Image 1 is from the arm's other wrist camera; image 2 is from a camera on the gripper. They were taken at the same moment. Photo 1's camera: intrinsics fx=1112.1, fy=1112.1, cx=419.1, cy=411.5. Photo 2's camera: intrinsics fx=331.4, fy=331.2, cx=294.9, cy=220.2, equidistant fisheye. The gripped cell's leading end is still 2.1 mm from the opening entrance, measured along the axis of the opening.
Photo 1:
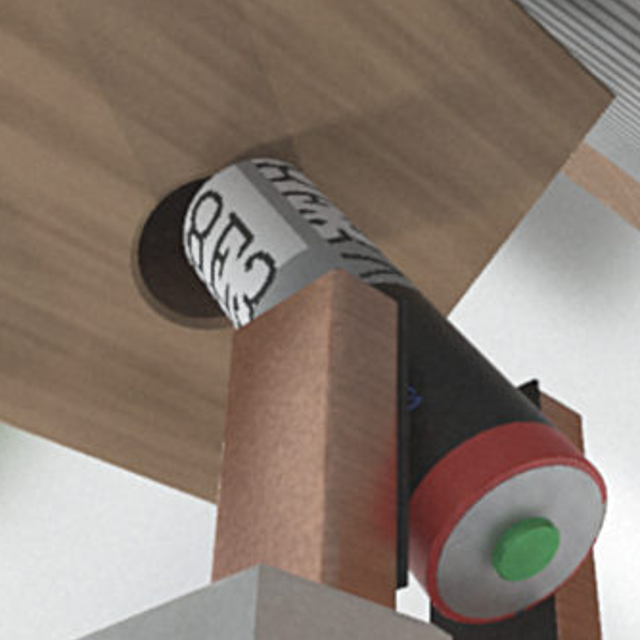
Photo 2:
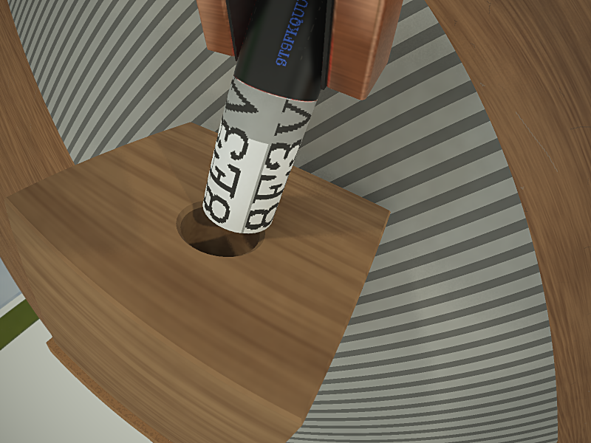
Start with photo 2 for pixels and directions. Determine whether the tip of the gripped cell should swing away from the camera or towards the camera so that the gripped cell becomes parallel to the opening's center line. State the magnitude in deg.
Towards, 1°
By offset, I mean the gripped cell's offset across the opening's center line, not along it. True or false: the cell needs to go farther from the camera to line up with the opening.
False
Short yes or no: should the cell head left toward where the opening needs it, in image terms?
Yes
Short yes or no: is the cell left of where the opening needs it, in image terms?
No
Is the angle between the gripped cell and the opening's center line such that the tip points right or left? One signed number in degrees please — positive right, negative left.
-3
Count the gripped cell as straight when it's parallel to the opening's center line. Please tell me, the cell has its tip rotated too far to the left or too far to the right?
Too far to the left.
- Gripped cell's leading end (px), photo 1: [253, 226]
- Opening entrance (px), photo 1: [217, 253]
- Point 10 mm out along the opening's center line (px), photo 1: [240, 287]
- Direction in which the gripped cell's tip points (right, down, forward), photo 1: [-0.46, -0.54, 0.71]
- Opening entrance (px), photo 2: [221, 225]
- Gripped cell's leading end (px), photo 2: [237, 210]
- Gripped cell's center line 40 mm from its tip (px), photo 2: [285, 55]
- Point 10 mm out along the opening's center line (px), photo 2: [227, 191]
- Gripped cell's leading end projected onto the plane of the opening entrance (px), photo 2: [236, 217]
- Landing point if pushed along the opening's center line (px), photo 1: [248, 219]
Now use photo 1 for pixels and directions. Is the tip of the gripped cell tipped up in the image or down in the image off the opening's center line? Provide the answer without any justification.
Up
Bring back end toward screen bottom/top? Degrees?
Toward screen top, 2°
